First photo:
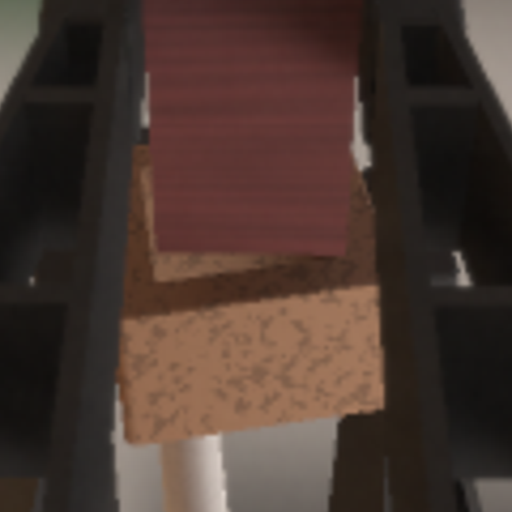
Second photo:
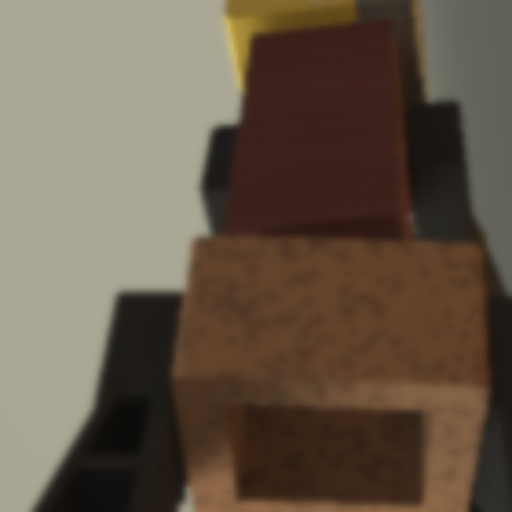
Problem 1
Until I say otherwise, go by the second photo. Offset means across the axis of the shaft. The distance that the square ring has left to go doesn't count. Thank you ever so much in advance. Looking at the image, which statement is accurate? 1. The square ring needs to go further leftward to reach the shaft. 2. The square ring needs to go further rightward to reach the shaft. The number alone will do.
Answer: 1
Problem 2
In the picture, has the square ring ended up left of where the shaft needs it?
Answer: No
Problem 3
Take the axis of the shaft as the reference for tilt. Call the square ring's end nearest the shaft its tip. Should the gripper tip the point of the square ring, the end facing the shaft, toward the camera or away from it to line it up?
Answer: Away from it
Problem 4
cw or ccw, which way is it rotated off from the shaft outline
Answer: cw
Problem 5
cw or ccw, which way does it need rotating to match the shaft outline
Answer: ccw
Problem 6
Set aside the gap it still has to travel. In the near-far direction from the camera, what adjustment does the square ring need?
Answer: Move it farther from the camera.
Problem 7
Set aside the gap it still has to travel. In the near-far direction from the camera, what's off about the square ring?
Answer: It's too near the camera.
